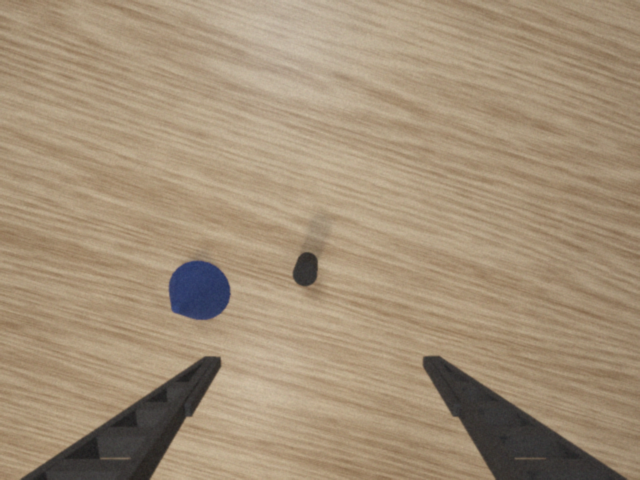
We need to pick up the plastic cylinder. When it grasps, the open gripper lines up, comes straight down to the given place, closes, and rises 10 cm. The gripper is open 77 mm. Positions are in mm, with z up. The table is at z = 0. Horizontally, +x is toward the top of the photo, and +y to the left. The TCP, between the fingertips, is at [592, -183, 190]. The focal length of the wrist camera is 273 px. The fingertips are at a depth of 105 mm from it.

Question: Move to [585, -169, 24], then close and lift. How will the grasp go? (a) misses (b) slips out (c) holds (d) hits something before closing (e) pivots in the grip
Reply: c

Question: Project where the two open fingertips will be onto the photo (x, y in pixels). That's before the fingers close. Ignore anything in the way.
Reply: [268, 268] and [346, 267]

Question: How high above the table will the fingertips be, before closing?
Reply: 24 mm

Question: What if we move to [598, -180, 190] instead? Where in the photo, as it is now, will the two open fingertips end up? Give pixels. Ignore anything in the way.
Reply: [213, 345] and [415, 345]

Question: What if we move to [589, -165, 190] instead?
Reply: [175, 366] and [374, 365]

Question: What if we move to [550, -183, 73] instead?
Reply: [275, 323] and [367, 323]

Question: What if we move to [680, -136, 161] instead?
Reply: [129, 136] and [303, 135]
